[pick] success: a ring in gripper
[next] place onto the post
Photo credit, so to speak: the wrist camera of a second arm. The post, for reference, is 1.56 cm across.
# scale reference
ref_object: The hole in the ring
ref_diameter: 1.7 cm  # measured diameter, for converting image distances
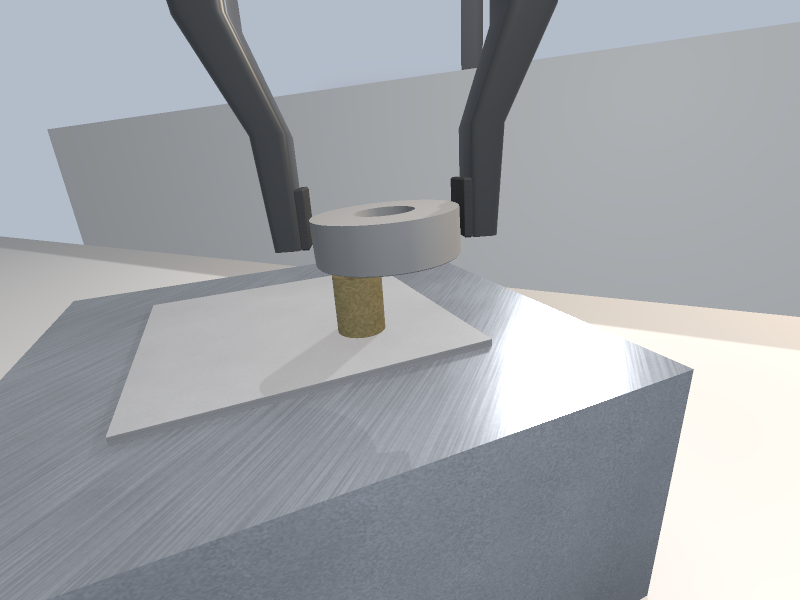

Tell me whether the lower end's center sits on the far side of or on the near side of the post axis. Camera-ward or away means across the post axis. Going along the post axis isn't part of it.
near side
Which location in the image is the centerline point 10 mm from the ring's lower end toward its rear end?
(385, 220)
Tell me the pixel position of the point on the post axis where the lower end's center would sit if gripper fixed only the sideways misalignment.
(354, 249)
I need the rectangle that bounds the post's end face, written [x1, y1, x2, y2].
[331, 265, 381, 279]
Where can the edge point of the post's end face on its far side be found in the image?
(356, 266)
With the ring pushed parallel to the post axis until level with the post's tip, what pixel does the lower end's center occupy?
(390, 281)
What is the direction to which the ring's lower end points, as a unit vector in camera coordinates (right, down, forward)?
[0.09, 0.93, 0.35]
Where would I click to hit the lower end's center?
(388, 256)
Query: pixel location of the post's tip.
(356, 272)
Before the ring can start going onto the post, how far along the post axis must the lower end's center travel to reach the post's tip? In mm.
7 mm
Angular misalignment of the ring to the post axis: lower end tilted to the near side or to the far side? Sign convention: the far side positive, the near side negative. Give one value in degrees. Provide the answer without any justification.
0.0
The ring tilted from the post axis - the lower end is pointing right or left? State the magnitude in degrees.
2.1 degrees right
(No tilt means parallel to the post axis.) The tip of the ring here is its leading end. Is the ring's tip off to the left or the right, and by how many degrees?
The right, 2.1°
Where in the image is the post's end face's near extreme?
(356, 279)
